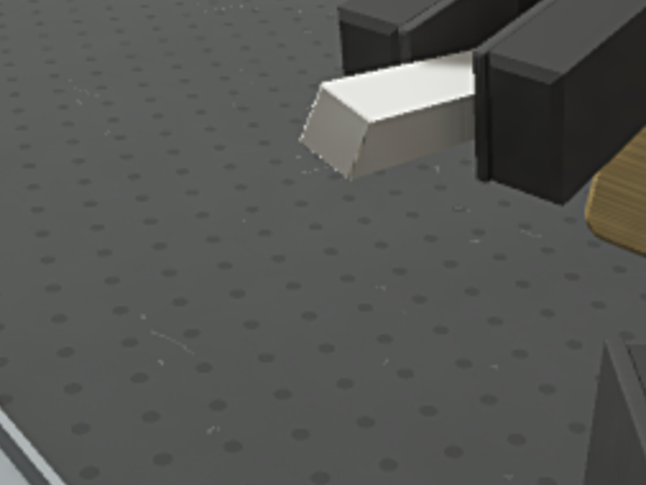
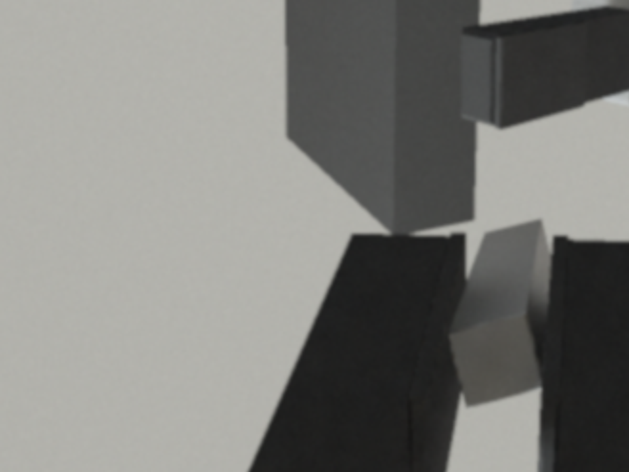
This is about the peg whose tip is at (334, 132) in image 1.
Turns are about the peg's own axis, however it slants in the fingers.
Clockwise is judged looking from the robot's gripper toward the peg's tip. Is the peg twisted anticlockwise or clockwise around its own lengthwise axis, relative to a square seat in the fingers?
Anticlockwise
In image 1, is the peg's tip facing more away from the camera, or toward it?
Toward
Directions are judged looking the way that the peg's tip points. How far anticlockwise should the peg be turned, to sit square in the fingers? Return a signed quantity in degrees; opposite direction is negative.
-16
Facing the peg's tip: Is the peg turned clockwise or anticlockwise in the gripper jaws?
Clockwise
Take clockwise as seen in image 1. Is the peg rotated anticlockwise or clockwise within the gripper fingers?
Clockwise
